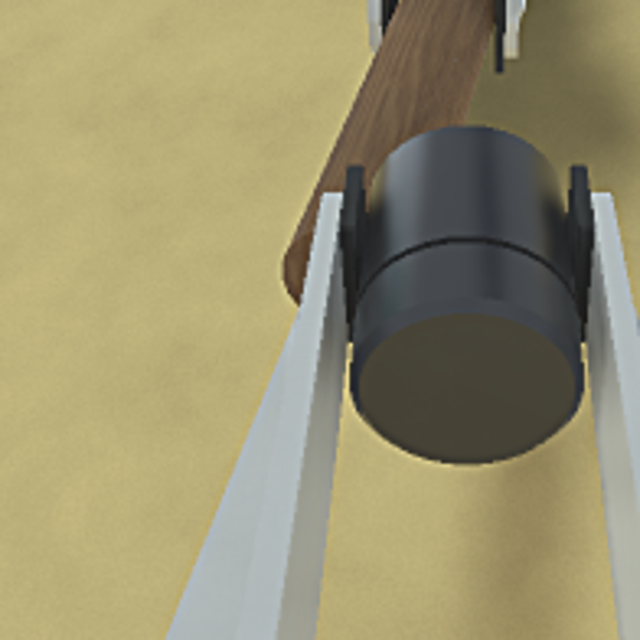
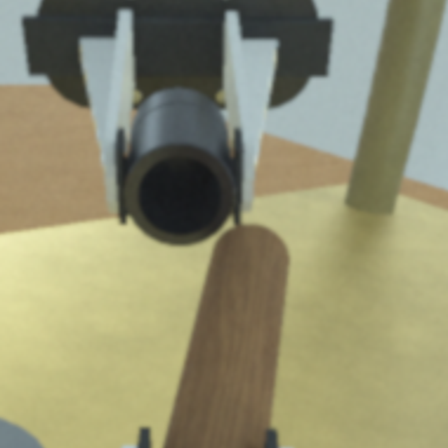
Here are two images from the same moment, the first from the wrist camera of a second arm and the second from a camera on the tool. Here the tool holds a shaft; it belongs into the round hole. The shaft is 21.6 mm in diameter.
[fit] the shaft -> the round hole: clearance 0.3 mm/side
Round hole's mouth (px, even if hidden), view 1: (466, 206)
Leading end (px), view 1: (347, 282)
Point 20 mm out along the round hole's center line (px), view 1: (466, 132)
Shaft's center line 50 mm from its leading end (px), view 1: (408, 116)
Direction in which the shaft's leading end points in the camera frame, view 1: [-0.16, 0.61, -0.78]
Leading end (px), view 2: (250, 259)
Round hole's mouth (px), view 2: (179, 197)
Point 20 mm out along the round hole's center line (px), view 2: (180, 234)
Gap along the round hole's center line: 2.5 mm
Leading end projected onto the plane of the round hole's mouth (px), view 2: (249, 254)
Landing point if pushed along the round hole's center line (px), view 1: (345, 292)

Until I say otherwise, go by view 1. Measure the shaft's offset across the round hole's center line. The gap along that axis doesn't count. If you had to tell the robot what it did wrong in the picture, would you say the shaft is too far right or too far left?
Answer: I'd say it's too far left.

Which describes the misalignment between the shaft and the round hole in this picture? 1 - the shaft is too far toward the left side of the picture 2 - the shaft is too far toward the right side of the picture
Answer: 1

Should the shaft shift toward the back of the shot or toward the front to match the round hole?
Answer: Toward the front

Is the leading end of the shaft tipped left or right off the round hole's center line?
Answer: Left

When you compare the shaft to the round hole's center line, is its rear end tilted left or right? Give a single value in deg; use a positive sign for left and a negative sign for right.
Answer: -9

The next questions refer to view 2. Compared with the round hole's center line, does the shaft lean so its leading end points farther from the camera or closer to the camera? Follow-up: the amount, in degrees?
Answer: Farther, 1°

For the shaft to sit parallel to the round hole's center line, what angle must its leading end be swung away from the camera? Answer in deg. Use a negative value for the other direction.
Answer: -1
